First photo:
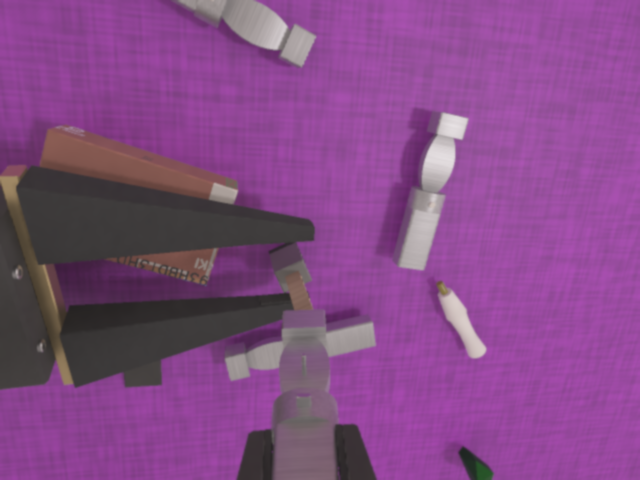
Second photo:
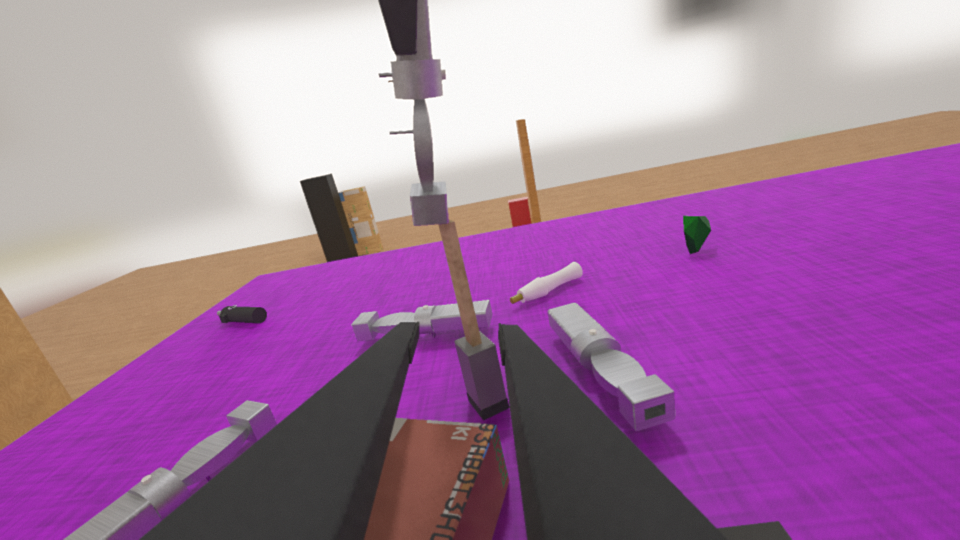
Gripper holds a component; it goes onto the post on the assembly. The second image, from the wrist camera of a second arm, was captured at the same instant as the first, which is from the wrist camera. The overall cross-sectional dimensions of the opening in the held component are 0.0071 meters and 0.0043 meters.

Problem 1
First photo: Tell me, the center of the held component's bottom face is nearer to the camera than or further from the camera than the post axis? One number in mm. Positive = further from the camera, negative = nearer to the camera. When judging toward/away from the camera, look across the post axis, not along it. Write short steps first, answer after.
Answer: The first photo: leading end at x=304, y=323, post at x=310, y=329
The second photo: leading end at x=431, y=217, post at x=446, y=221
Let g be the gap along the axis, d the offset away from the first photo's camera, and s the offset to the right in the first photo
s ≈ -1.3 mm
In the first photo it looks -2.6 mm out along the axis: 0.51 g + 0.86 d + 0.01 s = -2.6
In the second photo it looks 2.4 mm out along the axis: 0.98 g + 0.04 d + 0.2 s = 2.4
Solving: g = 2.9 mm, d = -4.7 mm
Answer: -4.7
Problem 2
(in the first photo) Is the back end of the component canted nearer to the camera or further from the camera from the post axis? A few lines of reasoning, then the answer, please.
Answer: Leading end at x=304, y=323
50 mm back along its center line: x=305, y=449
If it were straight, that would be at x=335, y=423
The difference has a component of 17.5 px further from the camera
At about 3.29 px/mm, that's 17.5 / 3.29 = 5.3 mm
Its back end leans asin(5.3 / 50) = 6° that way, so its leading end points nearer to the camera
Answer: further
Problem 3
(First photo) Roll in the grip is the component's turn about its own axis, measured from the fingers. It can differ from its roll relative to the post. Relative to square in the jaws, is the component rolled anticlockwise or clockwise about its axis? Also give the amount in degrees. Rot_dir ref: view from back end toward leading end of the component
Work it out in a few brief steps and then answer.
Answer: Across its leading end, its midline runs from x=283, y=323 to x=324, y=322
Square in the fingers, that would run from x=283, y=323 to x=324, y=322
So it's rolled about 0°
Answer: 0°
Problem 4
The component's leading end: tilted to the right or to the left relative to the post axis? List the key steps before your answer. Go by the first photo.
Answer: Leading end at x=304, y=323
50 mm back along its center line: x=305, y=449
If it were straight, that would be at x=335, y=423
The difference has a component of 37.4 px to the left
At about 4.18 px/mm, that's 37.4 / 4.18 = 8.9 mm
Its back end leans asin(8.9 / 50) = 10° that way, so its leading end points to the right
Answer: right
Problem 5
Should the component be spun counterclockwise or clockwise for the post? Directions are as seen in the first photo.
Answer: Counterclockwise
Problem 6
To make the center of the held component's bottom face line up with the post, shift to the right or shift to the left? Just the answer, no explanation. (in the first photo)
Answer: right
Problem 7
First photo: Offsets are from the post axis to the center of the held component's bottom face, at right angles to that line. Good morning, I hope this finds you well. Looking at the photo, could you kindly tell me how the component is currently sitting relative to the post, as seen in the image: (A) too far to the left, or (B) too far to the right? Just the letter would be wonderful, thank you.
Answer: A
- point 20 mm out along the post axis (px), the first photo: x=320, y=361
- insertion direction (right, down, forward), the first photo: [-0.19, -0.31, 0.93]
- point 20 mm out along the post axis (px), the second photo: x=431, y=161
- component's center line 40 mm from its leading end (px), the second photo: x=417, y=83
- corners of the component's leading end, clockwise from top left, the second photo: x=414, y=211, x=447, y=209, x=449, y=224, x=413, y=226
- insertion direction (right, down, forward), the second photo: [0.20, 0.92, 0.33]
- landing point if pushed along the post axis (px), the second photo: x=433, y=225
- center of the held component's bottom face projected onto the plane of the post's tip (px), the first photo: x=303, y=319
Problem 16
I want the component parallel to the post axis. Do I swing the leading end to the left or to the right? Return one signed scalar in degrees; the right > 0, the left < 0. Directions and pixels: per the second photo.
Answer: +8
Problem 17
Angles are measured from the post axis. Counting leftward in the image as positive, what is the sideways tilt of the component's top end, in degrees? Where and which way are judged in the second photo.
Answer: -8°
